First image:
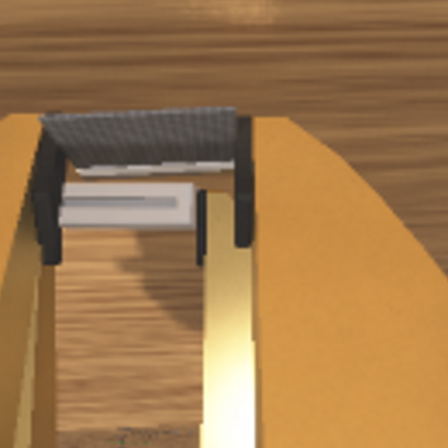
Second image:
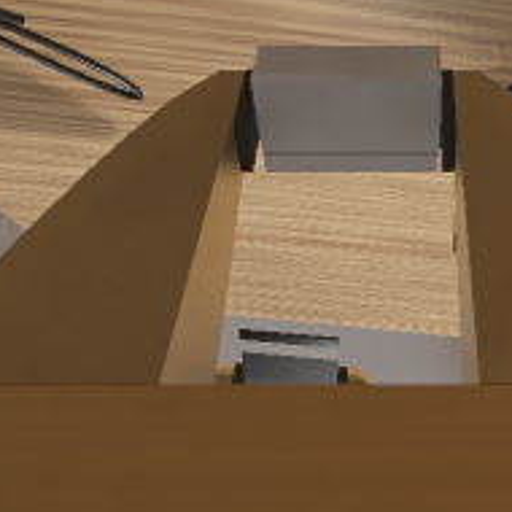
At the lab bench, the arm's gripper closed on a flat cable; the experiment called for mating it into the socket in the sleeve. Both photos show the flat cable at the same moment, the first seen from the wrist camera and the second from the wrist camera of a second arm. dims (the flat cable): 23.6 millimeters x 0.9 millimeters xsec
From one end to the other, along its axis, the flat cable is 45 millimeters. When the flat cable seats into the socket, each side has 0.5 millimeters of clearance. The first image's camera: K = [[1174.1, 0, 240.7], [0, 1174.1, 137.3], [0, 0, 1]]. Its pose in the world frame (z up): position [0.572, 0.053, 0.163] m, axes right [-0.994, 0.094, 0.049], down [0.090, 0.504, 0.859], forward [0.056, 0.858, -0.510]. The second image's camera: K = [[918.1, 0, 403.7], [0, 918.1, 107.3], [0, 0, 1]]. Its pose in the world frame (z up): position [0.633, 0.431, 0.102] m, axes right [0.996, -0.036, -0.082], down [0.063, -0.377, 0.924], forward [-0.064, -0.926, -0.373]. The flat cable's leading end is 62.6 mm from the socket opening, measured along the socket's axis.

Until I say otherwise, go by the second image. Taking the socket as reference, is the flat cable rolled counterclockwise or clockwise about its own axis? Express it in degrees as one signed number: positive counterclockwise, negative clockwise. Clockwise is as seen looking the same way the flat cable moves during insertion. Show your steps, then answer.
Across its leading end, its midline runs from (239, 330) to (338, 339)
Matched to the socket, that would run from (238, 332) to (338, 336)
So it's rolled about 3° counterclockwise
Answer: 3

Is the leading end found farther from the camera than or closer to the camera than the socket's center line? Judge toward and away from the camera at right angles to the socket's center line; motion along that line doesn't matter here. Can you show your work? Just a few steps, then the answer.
Leading end at (288, 334), socket at (352, 156)
Gap along the axis ≈ 62.6 mm
Pushed straight in, it lands at (259, 154)
Its miss has a component of 12.6 px farther from the camera
Scale that way ≈ 3.92 px/mm
Offset = 12.6 / 3.92 = 3.2 mm
Answer: farther

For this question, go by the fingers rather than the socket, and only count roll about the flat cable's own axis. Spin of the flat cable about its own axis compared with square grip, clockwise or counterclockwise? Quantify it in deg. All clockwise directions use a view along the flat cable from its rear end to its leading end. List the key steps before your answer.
Across its leading end, its midline runs from (239, 330) to (338, 339)
Square in the fingers, that would run from (238, 332) to (338, 336)
So it's rolled about 3° counterclockwise
Answer: 3 degrees counterclockwise

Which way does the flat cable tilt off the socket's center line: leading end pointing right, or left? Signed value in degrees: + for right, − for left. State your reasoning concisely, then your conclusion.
Leading end at (288, 334)
20 mm back along its center line: (290, 372)
If it were straight, that would be at (295, 377)
The difference has a component of 4.8 px left
At about 4.04 px/mm, that's 4.8 / 4.04 = 1.2 mm
Its rear end leans asin(1.2 / 20) = 3° that way, so its leading end points right
Answer: 3

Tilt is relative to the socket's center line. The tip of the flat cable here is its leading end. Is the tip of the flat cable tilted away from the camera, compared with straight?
No

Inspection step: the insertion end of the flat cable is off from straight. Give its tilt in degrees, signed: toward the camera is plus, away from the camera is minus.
5°
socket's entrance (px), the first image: (117, 203)
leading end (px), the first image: (159, 174)
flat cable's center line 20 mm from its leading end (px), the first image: (151, 150)
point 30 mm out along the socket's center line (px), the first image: (89, 192)
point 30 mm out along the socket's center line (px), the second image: (358, 252)
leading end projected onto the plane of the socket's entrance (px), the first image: (200, 201)
